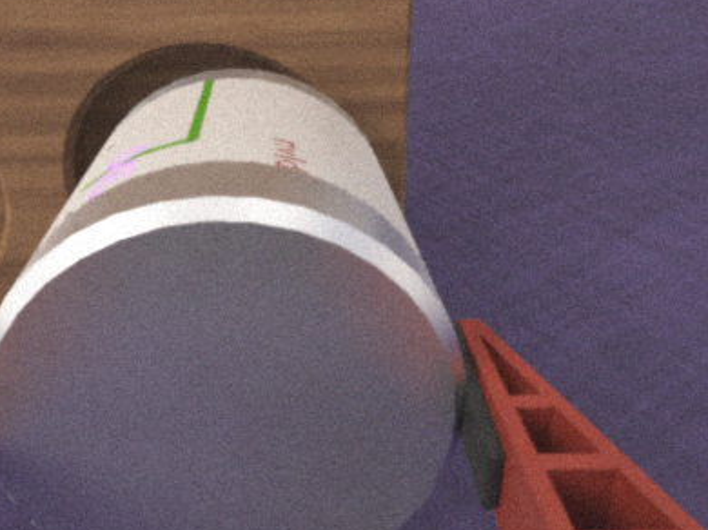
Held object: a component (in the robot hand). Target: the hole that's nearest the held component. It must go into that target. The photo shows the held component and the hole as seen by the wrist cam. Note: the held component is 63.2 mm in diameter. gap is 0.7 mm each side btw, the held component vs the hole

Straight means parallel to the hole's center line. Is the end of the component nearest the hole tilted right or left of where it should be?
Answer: left
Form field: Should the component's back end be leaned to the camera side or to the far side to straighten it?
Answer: The back end should be leaned 7° to the far side.
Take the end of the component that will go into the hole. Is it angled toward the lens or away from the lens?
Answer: Away from the lens
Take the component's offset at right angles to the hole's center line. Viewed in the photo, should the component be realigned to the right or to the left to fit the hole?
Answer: Left
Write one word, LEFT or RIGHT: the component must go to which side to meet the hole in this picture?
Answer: LEFT
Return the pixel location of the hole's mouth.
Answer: (210, 183)
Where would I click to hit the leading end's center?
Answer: (240, 207)
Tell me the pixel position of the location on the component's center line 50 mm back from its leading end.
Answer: (231, 345)
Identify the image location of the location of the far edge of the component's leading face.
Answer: (217, 318)
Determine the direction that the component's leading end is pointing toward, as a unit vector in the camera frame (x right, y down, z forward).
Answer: [-0.06, -0.36, 0.93]
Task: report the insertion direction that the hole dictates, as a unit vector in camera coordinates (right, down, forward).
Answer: [0.00, -0.46, 0.89]
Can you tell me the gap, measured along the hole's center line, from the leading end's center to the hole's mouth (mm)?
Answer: 10.4 mm
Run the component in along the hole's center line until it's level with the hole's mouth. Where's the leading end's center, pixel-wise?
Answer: (244, 184)
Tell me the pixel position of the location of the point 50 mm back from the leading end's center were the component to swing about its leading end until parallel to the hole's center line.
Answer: (214, 374)
